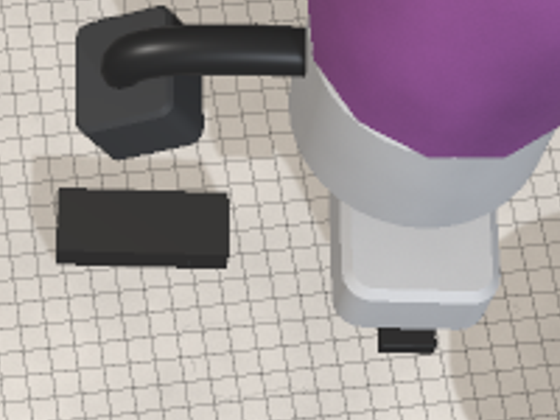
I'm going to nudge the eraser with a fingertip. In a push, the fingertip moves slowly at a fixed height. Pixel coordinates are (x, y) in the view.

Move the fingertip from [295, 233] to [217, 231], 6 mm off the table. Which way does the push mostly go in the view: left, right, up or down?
left

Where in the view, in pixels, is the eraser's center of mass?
[142, 228]

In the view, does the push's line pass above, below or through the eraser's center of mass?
Through it

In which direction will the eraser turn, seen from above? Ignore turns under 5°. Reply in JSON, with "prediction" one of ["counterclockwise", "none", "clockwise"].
{"prediction": "none"}
